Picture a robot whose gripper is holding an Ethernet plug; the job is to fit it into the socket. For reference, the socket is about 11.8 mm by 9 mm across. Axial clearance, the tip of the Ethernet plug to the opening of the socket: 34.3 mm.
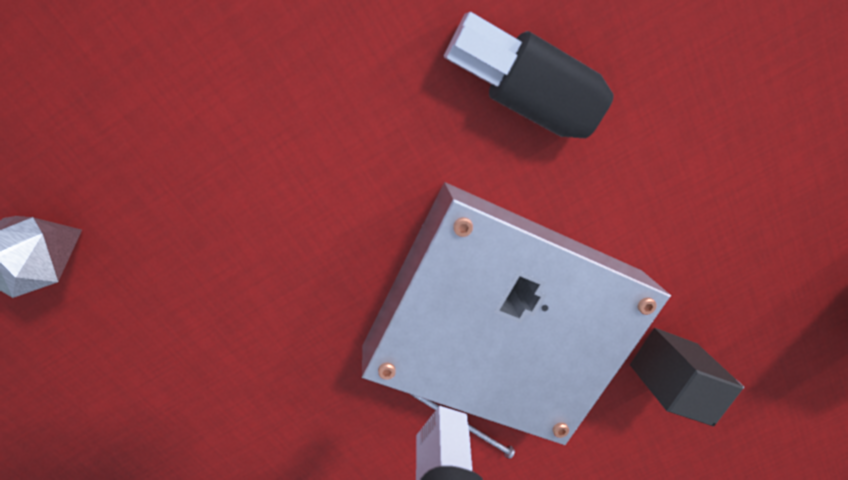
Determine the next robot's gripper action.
Swing the Ethernet plug's tail end 10 degrees right and 11 degrees towards the camera, pivoting on its tip. Move the Ethernet plug 29 mm right and 3 mm towards the camera. Then guide it straight in.
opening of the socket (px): [519, 297]
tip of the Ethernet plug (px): [441, 424]
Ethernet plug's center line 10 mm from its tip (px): [442, 466]
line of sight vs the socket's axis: 32 degrees
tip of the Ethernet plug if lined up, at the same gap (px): [562, 371]
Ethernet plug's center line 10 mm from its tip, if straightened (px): [447, 458]
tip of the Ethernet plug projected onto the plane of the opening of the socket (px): [425, 339]
